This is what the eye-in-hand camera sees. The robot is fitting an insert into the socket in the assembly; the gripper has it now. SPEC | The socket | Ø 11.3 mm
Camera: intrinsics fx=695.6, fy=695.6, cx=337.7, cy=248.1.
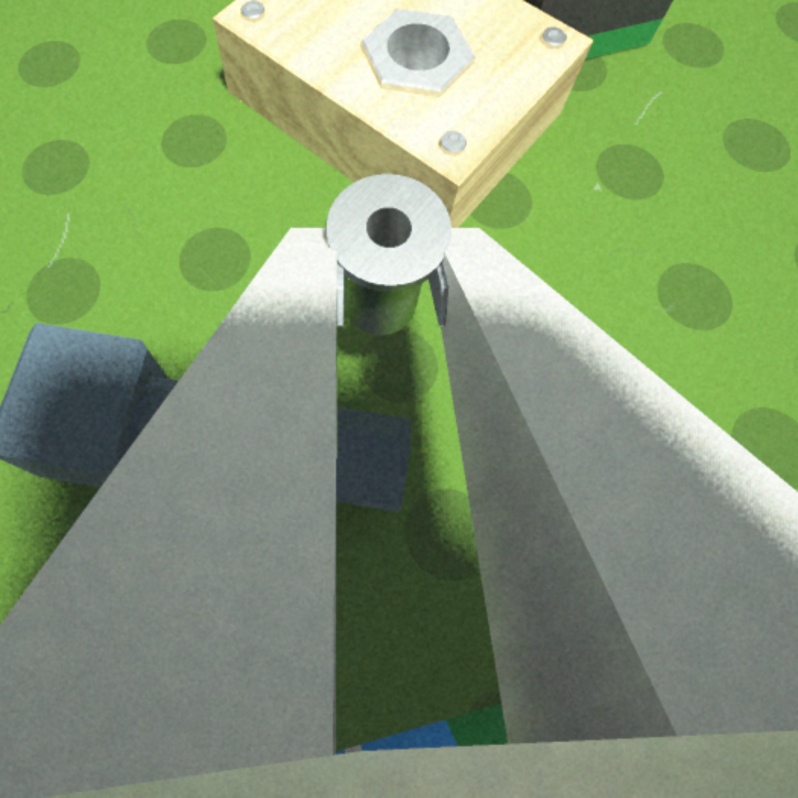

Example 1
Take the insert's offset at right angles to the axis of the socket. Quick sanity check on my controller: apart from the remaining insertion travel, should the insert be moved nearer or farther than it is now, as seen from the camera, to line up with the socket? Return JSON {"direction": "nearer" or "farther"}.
{"direction": "farther"}
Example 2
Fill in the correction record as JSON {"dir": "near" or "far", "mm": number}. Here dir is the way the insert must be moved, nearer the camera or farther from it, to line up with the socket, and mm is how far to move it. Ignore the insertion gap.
{"dir": "far", "mm": 50.6}
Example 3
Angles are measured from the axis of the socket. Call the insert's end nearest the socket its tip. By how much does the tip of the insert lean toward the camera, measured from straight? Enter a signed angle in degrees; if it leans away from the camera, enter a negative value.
-1.8°
